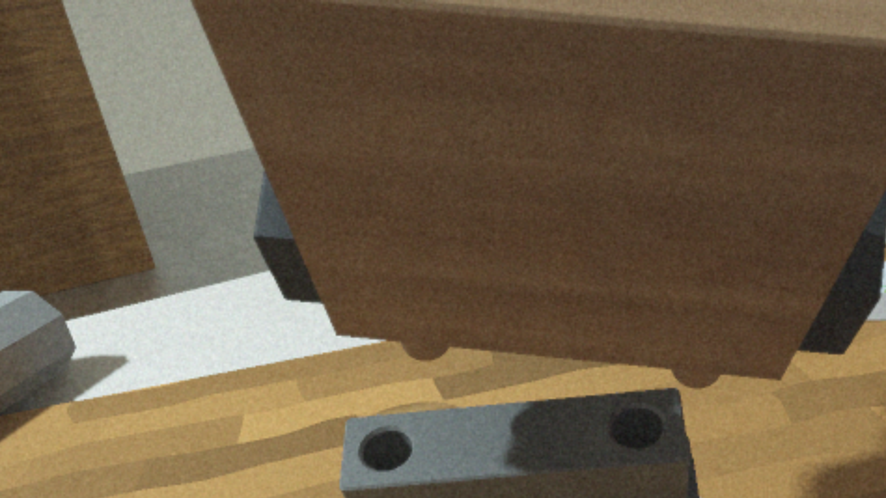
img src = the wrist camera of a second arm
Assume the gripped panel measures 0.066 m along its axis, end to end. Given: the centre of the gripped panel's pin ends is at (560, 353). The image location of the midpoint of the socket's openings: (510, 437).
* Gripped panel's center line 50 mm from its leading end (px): (570, 97)
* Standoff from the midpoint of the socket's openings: 12.9 mm
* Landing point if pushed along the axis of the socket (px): (567, 410)
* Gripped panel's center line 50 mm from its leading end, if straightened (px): (518, 6)
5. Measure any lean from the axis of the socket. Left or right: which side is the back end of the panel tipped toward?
Right
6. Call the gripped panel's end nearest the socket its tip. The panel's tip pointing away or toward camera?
away
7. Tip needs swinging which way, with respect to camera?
Toward the camera.
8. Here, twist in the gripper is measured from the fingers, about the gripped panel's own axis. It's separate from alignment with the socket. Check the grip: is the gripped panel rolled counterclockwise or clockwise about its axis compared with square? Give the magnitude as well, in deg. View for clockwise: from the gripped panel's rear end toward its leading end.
0°
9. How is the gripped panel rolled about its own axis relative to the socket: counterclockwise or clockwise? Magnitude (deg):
Clockwise, 9°
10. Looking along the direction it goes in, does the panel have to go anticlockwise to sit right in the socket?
Yes
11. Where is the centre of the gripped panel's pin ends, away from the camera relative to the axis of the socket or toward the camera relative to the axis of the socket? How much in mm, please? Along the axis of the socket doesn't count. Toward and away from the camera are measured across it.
Away, 3.5 mm
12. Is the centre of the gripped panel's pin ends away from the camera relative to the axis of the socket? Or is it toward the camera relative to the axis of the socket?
Away
